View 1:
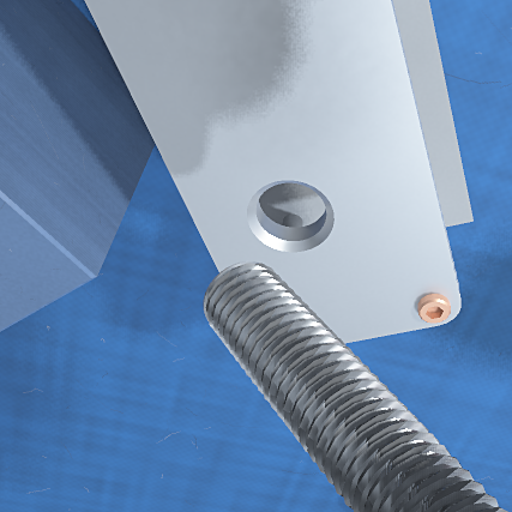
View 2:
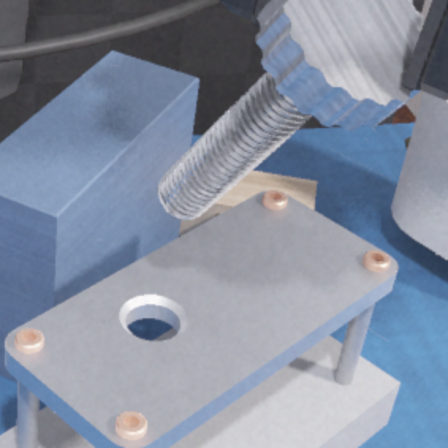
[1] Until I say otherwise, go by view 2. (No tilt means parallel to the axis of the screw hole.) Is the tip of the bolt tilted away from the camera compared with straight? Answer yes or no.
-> yes
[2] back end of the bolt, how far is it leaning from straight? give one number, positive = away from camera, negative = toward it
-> -24°
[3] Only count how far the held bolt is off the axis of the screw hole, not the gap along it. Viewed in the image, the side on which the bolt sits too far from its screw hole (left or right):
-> Right
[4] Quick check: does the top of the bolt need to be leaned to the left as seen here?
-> Yes.
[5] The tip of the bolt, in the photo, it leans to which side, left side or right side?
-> left
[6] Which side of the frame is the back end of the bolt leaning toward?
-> Right
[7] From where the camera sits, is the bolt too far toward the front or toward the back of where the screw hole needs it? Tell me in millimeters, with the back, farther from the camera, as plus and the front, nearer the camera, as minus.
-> +8 mm
